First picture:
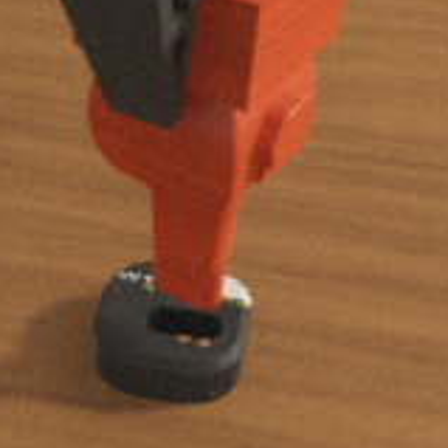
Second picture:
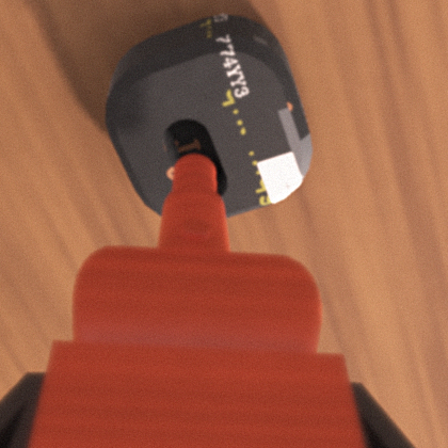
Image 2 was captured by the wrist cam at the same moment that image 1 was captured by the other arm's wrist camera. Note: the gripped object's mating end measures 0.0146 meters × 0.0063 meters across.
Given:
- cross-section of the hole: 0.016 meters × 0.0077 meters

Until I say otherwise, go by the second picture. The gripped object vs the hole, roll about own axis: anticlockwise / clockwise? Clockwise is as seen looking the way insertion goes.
clockwise
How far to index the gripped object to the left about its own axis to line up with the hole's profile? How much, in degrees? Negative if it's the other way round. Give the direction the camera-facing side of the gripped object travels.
24
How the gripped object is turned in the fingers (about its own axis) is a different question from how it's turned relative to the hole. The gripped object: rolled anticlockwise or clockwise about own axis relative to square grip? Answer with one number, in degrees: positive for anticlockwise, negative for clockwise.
-2
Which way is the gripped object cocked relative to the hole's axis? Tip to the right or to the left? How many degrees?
0°
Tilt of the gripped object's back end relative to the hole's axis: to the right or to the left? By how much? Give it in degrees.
0°
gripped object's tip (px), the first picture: [186, 291]
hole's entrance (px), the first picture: [183, 322]
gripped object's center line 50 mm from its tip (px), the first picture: [207, 44]
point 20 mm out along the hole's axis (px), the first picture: [189, 247]
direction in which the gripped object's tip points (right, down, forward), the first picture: [-0.02, 0.63, 0.78]
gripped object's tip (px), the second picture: [192, 194]
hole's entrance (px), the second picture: [196, 162]
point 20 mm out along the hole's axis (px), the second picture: [195, 230]
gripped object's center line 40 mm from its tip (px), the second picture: [190, 379]
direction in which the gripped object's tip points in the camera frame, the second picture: [-0.02, -0.55, 0.83]
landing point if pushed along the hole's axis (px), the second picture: [192, 164]
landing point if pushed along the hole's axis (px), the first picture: [184, 324]
